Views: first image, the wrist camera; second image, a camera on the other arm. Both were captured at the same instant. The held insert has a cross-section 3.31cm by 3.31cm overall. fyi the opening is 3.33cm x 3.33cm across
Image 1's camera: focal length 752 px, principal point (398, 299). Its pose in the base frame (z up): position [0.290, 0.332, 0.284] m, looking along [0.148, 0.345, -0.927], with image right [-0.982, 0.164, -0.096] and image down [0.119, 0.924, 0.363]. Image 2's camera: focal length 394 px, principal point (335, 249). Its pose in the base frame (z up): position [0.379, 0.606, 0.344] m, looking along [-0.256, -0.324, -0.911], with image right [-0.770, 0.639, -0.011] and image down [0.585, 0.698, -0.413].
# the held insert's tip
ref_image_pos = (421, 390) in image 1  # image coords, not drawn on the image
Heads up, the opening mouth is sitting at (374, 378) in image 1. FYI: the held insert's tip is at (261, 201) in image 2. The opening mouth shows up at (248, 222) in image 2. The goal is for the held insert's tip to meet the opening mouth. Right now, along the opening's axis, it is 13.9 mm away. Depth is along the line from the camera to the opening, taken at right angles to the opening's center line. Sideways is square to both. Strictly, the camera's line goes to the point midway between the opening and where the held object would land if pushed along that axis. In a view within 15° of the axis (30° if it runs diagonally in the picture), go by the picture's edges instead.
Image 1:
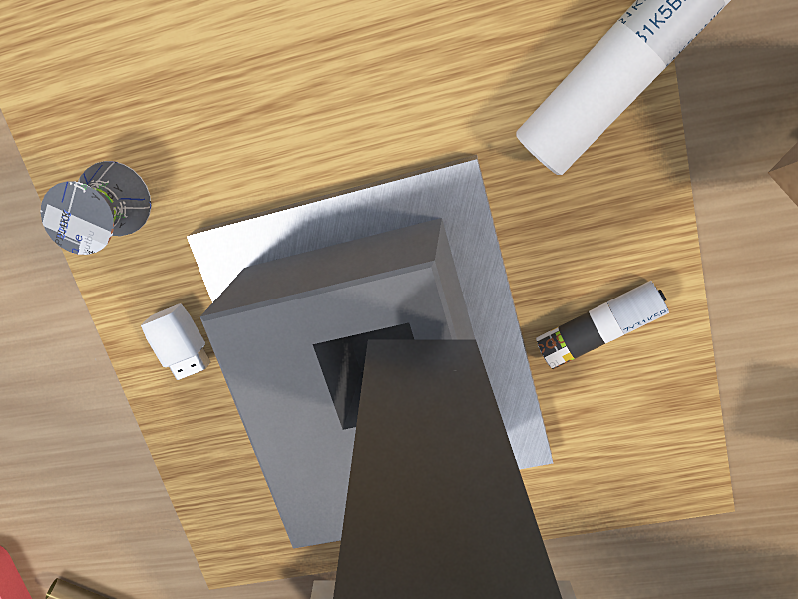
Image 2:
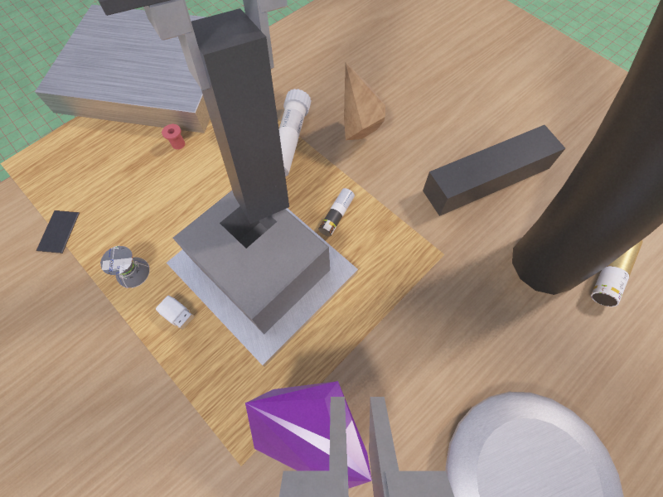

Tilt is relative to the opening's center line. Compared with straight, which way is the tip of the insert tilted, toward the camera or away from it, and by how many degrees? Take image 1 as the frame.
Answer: Away from the camera, 8°

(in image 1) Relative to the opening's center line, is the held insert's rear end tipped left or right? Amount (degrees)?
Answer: Right, 4°

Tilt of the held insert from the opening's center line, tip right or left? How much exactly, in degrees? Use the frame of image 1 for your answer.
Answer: Left, 4°

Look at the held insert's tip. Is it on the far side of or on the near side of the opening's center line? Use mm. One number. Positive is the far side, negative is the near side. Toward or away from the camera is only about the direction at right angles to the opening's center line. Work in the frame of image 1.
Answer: -7

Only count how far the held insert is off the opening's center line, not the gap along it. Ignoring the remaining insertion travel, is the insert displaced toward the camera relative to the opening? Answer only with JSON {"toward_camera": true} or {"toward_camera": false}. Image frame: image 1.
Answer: {"toward_camera": true}

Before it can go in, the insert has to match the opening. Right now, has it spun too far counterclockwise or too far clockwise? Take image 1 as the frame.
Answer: clockwise

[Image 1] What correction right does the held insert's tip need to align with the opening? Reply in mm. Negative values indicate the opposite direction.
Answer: -16

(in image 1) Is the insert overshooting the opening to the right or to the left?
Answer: right
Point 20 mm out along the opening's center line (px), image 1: (366, 408)
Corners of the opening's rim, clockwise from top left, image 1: (312, 344), (409, 322), (436, 411), (342, 430)
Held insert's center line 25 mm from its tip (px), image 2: (256, 179)
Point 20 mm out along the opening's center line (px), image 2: (242, 210)
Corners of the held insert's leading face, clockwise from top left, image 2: (233, 195), (271, 180), (289, 207), (250, 223)
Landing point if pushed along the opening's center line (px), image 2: (264, 210)
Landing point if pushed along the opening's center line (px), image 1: (424, 370)
